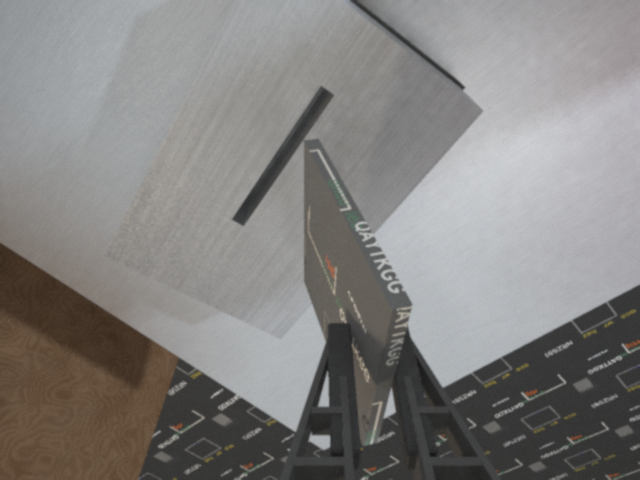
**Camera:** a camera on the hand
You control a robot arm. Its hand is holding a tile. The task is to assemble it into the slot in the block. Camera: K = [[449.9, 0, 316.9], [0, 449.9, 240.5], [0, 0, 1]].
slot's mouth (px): [278, 162]
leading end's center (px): [310, 218]
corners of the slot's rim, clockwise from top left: [320, 85], [334, 95], [243, 226], [231, 219]
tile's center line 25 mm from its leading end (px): [329, 263]
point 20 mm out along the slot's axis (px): [274, 184]
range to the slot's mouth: 18.6 cm
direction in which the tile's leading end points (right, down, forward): [-0.28, -0.65, 0.71]
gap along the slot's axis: 0.021 m
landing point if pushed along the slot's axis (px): [310, 192]
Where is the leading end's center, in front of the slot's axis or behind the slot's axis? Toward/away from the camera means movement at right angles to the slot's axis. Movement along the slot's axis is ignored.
behind
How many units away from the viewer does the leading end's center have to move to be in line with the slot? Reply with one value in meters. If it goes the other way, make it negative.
-0.012
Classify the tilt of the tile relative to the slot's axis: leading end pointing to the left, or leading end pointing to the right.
left
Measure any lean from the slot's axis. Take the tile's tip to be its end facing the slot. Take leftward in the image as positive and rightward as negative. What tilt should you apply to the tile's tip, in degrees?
-17°
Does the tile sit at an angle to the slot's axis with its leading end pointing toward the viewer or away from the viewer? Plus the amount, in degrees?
7 deg toward
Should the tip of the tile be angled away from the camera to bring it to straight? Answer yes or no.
yes
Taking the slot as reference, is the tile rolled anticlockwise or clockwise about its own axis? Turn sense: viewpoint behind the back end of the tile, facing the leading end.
anticlockwise
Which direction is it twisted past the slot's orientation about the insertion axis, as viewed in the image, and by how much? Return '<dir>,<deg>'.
counterclockwise,34
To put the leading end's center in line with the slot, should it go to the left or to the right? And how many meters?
0.014 m left
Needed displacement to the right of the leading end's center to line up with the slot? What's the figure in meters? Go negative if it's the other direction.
-0.014
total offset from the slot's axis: 0.019 m
